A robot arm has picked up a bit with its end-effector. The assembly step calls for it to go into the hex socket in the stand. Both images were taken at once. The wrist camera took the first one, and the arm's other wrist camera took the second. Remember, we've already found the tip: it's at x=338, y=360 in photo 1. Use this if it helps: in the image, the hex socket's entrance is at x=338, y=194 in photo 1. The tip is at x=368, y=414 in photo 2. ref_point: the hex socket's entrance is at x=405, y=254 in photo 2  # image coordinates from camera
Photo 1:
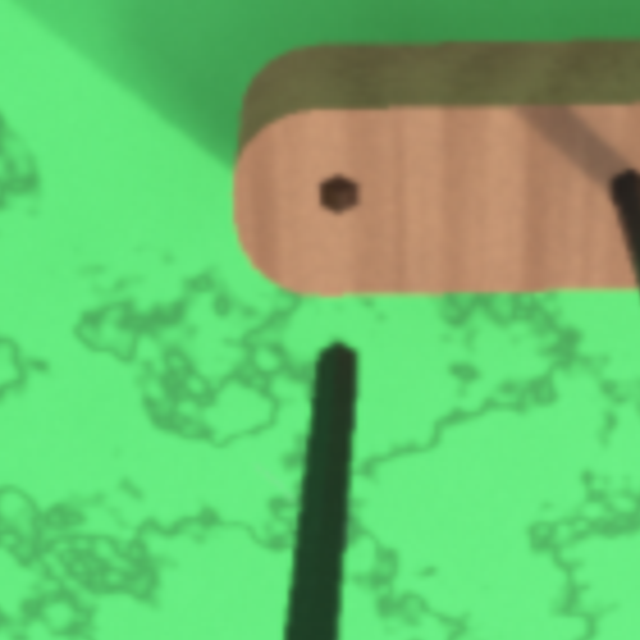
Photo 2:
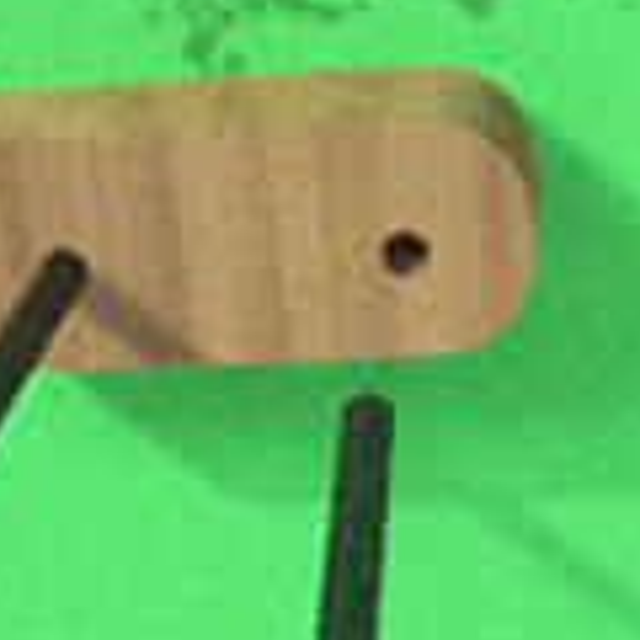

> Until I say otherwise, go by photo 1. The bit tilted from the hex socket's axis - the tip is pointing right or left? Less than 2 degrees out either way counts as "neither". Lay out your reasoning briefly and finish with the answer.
Tip at x=338, y=360
30 mm back along its center line: x=316, y=588
If it were straight, that would be at x=339, y=611
The difference has a component of 22.8 px left
At about 16.46 px/mm, that's 22.8 / 16.46 = 1.4 mm
Its rear end leans asin(1.4 / 30) = 3° that way, so its tip points right
Answer: Right

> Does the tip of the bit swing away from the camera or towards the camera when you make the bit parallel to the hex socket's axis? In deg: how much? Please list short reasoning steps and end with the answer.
Tip at x=338, y=360
30 mm back along its center line: x=316, y=588
If it were straight, that would be at x=339, y=611
The difference has a component of 22.7 px towards the camera
At about 13.0 px/mm, that's 22.7 / 13.0 = 1.7 mm
Its rear end leans asin(1.7 / 30) = 3° that way, so its tip points away from the camera
Answer: 3 degrees towards
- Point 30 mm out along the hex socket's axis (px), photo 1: x=339, y=368
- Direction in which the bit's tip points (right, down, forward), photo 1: [0.00, -0.47, 0.88]
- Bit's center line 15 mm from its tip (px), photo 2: x=356, y=538
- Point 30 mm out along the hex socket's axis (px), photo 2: x=366, y=422
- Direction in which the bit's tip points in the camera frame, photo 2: [0.00, -0.47, 0.88]
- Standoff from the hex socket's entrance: 28.8 mm
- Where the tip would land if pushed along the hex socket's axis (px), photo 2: x=406, y=254
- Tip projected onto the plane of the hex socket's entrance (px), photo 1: x=338, y=194
